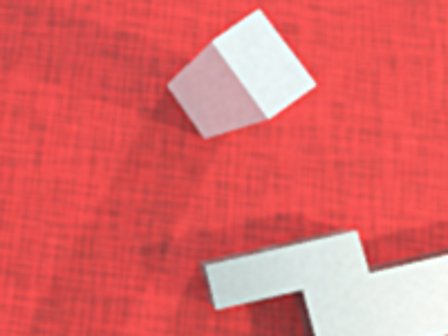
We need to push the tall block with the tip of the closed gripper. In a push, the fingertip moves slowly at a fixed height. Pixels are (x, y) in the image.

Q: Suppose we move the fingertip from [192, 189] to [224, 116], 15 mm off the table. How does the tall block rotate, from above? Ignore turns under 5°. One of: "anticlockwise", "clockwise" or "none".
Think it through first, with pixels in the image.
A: In the image, it goes mostly up.
The center of mass is at [227, 85]. Projected to the push's height, it's at [209, 95].
The push's line passes right of the center of mass.
Pushing up, right of the center of mass, turns it counterclockwise.
Answer: anticlockwise
